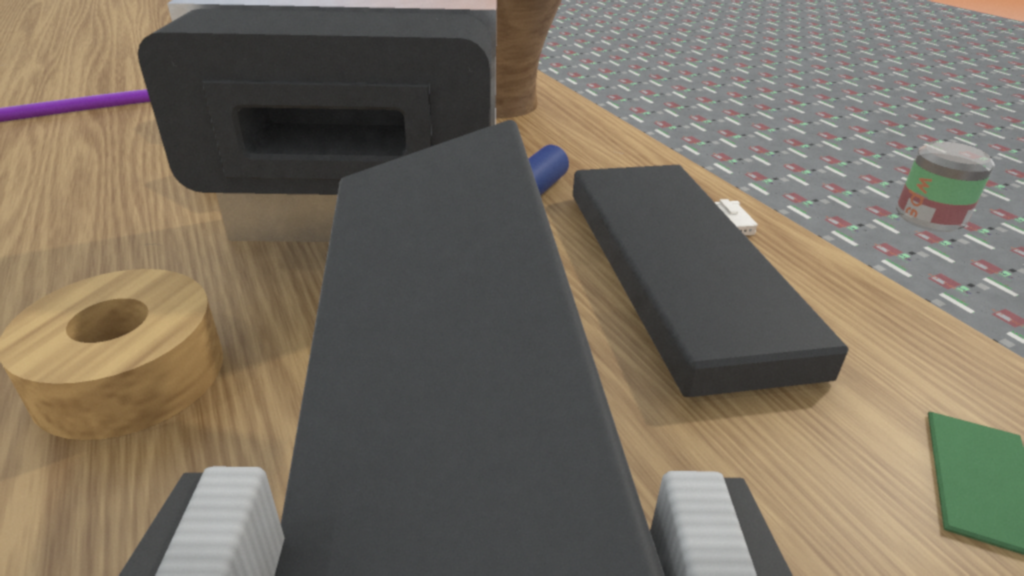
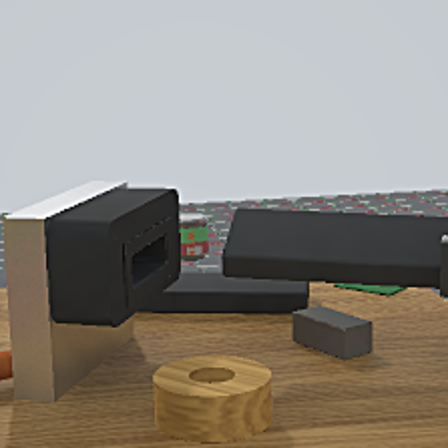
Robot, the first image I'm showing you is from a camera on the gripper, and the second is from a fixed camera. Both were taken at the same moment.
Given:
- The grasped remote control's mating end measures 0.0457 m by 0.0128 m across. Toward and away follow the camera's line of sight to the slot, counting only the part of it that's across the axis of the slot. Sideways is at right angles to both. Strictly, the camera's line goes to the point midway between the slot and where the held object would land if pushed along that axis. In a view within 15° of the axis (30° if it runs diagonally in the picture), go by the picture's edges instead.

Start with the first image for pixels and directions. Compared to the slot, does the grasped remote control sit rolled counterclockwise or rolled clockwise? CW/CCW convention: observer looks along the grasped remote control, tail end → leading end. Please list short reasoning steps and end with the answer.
Across its leading end, its midline runs from (354, 196) to (516, 140)
Matched to the slot, that would run from (346, 171) to (519, 166)
So it's rolled about 19° counterclockwise
Final answer: counterclockwise
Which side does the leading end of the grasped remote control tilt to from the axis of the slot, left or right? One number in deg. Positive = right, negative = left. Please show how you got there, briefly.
Leading end at (434, 168)
50 mm back along its center line: (442, 289)
If it were straight, that would be at (411, 282)
The difference has a component of 31.9 px right
At about 5.33 px/mm, that's 31.9 / 5.33 = 6.0 mm
Its tail end leans asin(6.0 / 50) = 7° that way, so its leading end points left
Final answer: -7
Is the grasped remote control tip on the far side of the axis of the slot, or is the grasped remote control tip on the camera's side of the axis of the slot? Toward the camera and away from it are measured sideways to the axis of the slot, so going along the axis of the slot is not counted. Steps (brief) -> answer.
The first image: leading end at (434, 168), slot at (322, 133)
The second image: leading end at (228, 241), slot at (151, 260)
Let g be the gap along the axis, d the offset away from the first image's camera, and s the offset to the right in the first image
s ≈ 29.9 mm
In the first image it looks -7.2 mm out along the axis: 0.44 g + 0.89 d - 0.15 s = -7.2
In the second image it looks 36.8 mm out along the axis: 0.94 g - 0.06 d + 0.33 s = 36.8
Solving: g = 27.6 mm, d = -16.7 mm
Final answer: camera's side
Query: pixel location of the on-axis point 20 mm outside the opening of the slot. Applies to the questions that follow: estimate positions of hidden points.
(305, 163)
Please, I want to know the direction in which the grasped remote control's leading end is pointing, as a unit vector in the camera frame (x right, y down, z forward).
[-0.12, -0.60, 0.79]
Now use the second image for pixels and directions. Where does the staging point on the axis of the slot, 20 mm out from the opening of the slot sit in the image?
(192, 262)
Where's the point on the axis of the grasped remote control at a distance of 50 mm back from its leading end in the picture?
(333, 246)
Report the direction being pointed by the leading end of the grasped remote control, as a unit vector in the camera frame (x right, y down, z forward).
[-0.98, -0.04, 0.18]
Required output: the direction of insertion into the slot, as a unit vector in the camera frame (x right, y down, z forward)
[-0.95, -0.03, 0.30]
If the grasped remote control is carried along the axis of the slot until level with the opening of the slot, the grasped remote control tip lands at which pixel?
(174, 239)
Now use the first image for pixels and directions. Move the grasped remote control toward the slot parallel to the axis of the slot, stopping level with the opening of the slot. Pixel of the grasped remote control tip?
(442, 127)
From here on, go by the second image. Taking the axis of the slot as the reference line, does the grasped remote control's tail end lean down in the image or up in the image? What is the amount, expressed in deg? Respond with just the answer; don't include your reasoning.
down, 1°
